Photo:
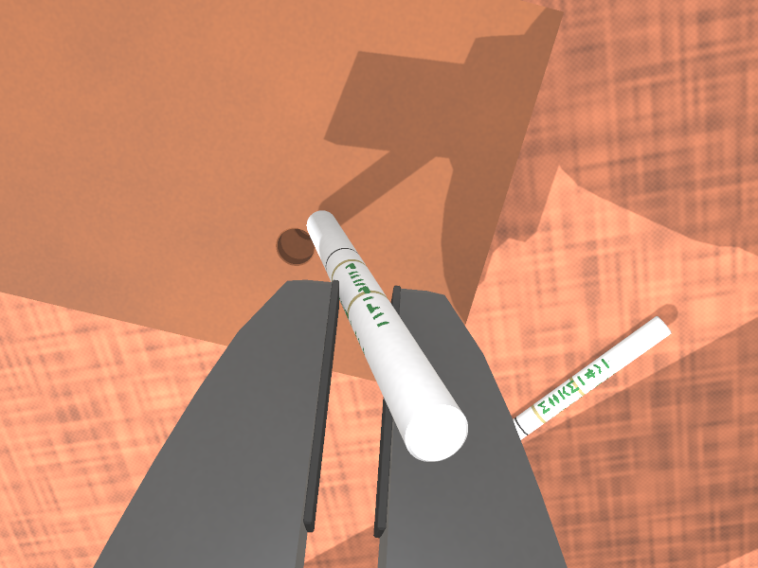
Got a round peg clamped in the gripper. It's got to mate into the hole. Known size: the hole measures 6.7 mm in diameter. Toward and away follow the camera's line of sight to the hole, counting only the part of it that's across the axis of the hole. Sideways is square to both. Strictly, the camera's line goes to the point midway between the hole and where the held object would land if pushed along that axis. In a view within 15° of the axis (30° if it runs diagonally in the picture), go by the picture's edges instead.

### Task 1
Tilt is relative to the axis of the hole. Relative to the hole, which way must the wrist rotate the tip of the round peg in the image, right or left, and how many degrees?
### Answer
Right, 14 degrees
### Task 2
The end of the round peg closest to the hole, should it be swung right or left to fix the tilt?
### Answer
It should be swung right.
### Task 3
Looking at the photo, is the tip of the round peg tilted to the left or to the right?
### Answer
To the left.
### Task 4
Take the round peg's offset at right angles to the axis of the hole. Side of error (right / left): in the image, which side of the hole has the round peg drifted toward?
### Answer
Right
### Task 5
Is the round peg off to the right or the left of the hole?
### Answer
It's off to the right.
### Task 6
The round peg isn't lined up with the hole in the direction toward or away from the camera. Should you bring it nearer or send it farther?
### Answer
Farther
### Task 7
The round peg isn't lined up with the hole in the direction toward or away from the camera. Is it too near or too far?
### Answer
Too near
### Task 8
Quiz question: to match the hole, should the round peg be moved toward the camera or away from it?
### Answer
Away from it
